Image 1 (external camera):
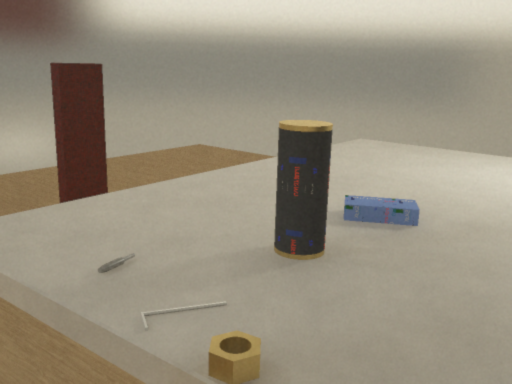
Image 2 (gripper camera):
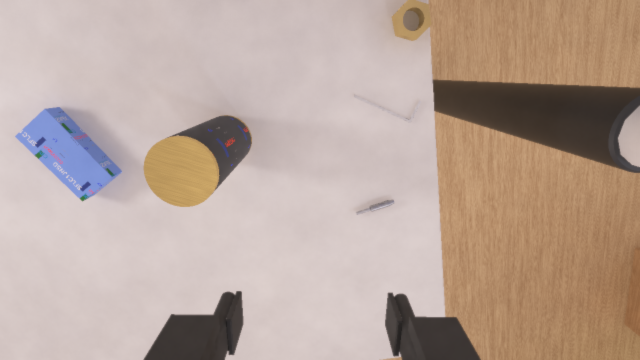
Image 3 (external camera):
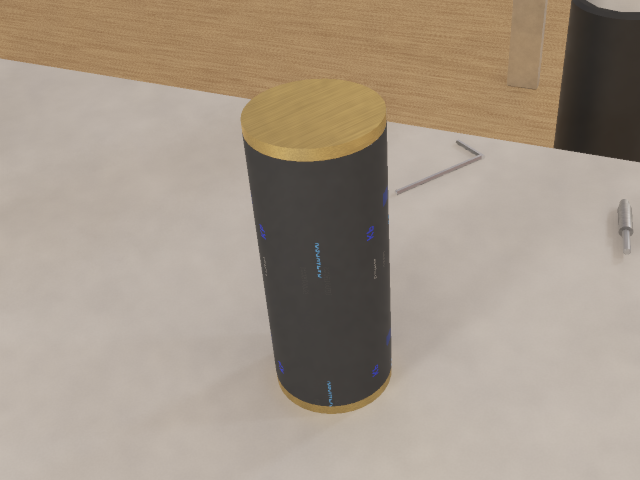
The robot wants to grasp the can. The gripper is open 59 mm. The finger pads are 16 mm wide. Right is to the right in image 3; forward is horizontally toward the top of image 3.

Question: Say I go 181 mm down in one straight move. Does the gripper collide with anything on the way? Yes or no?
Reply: No
